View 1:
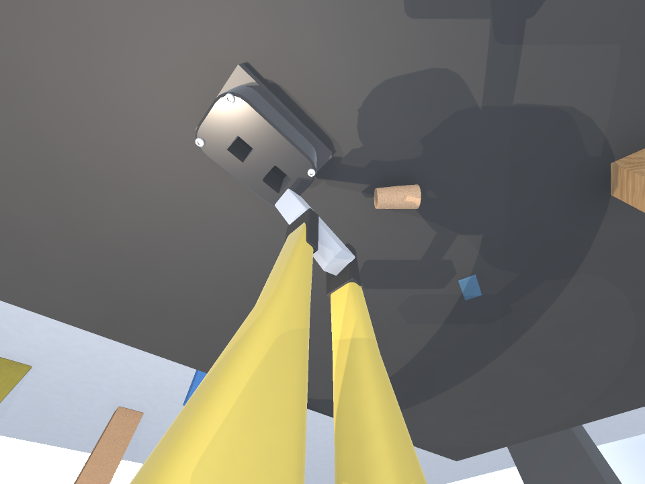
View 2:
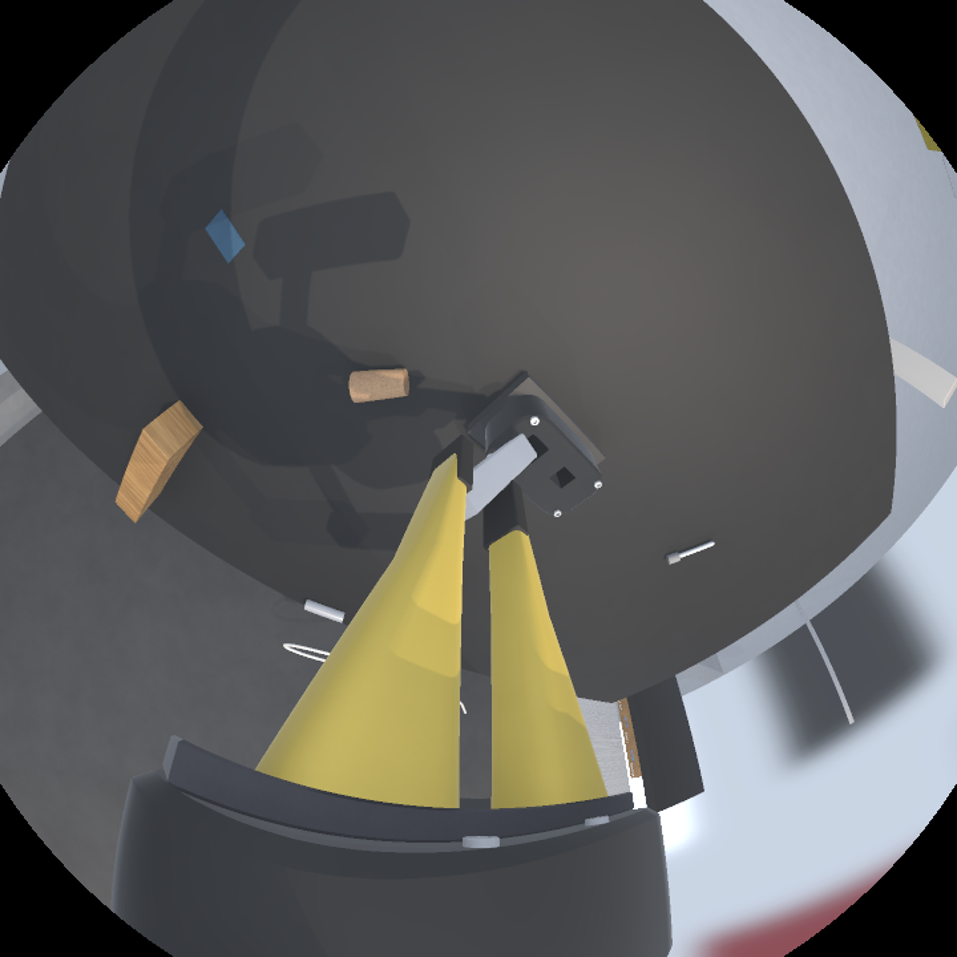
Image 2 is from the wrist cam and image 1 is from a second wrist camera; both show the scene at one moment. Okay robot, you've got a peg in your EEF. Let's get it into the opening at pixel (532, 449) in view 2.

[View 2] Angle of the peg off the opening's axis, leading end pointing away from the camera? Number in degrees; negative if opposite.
16
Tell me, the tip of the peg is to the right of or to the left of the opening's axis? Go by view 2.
Left
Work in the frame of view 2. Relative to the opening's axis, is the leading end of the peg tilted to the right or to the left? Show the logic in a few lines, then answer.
Leading end at [520, 450]
30 mm back along its center line: [489, 476]
If it were straight, that would be at [527, 490]
The difference has a component of 34.6 px to the left
At about 2.53 px/mm, that's 34.6 / 2.53 = 13.7 mm
Its rear end leans asin(13.7 / 30) = 27° that way, so its leading end points to the right
Answer: Right
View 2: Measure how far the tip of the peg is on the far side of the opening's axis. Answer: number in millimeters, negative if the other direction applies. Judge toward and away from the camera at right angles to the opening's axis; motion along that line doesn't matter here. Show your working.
View 2: leading end at [520, 450], opening at [532, 449]
View 1: leading end at [288, 201], opening at [276, 179]
Let g be the gap along the axis, d the offset away from view 2's camera, and s the offset to the right in view 2
s ≈ -5.7 mm
In view 2 it looks -0.7 mm out along the axis: 0.54 g + 0.84 d + 0.02 s = -0.7
In view 1 it looks 9.2 mm out along the axis: 0.42 g - 0.72 d + 0.55 s = 9.2
Solving: g = 13.4 mm, d = -9.3 mm
Answer: -9.3
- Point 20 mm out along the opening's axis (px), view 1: [271, 195]
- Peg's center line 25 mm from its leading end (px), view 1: [309, 226]
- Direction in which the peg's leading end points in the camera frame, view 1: [-0.50, -0.61, 0.61]
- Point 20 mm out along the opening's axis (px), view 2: [537, 472]
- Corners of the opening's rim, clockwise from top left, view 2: [514, 449], [533, 433], [549, 449], [530, 464]
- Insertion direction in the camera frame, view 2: [0.00, -0.59, 0.81]
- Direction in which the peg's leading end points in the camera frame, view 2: [0.50, -0.41, 0.76]
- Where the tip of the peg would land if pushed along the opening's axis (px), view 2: [517, 436]
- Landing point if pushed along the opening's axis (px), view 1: [290, 191]
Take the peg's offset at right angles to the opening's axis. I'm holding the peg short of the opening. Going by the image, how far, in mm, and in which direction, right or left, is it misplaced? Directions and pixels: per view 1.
9.8 mm, right
